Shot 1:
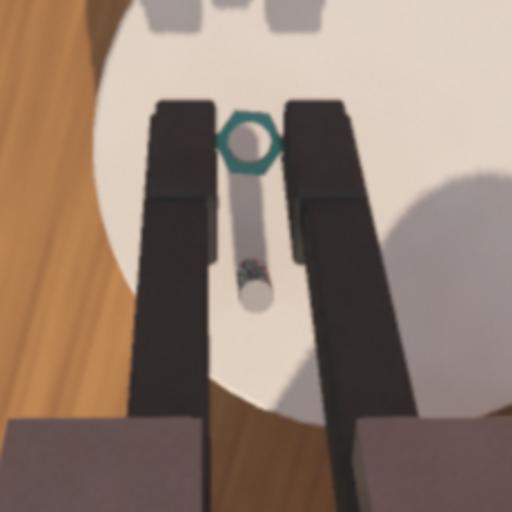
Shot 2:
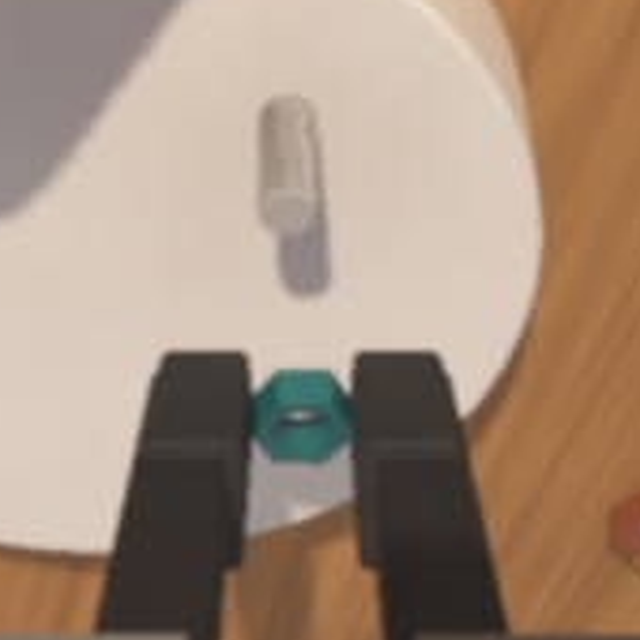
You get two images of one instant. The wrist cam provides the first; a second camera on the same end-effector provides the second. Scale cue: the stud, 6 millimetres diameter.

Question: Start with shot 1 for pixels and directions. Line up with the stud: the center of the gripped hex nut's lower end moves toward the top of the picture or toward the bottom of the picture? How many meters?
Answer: down, 0.0256 m
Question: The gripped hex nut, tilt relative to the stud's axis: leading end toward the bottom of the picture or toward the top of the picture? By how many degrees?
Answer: down, 1°
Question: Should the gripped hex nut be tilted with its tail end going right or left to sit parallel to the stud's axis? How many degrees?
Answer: right, 3°
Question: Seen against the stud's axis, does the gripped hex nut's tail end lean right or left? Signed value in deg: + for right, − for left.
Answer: -3
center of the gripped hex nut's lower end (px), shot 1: [249, 140]
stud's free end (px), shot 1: [256, 296]
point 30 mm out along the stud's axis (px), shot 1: [268, 355]
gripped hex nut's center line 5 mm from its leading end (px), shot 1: [249, 143]
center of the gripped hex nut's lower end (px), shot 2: [300, 396]
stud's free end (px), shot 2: [287, 215]
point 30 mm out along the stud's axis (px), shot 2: [284, 457]
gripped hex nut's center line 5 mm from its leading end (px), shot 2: [302, 433]
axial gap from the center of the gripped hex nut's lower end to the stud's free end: 0.0004 m
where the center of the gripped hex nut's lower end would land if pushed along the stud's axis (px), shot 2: [300, 393]
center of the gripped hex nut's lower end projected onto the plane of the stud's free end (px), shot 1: [249, 140]
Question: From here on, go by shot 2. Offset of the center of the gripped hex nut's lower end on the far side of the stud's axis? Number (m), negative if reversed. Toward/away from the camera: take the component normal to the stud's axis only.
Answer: 0.0255
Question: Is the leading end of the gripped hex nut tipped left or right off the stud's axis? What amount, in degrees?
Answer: left, 3°
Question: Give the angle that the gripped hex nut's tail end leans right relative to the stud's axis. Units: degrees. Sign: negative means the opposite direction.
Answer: 3
